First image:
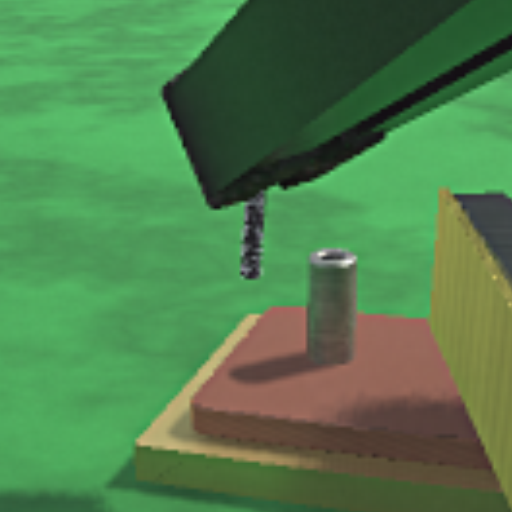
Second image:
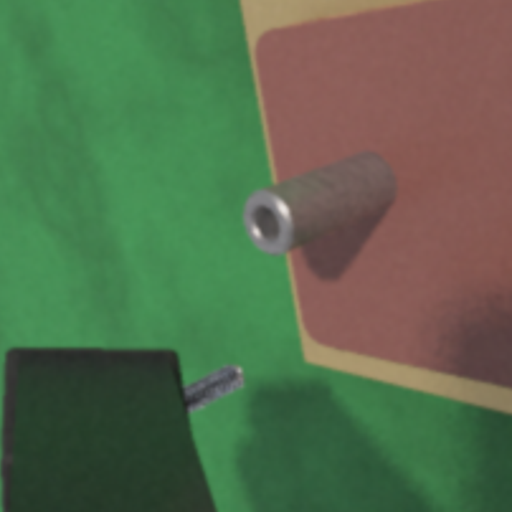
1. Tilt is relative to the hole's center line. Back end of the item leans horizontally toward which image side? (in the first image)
Right
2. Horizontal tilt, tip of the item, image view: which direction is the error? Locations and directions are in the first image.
Left
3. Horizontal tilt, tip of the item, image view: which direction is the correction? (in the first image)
Right
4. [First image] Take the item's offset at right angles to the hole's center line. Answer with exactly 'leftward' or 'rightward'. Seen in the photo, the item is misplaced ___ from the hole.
leftward
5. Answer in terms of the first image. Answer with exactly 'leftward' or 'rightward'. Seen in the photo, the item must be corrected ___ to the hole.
rightward
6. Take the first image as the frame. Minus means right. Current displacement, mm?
11.7 mm
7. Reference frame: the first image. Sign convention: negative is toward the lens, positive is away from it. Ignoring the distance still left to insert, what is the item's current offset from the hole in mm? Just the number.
-15.5
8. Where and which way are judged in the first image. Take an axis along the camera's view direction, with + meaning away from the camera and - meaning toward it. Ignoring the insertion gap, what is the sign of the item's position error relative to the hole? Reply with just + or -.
-
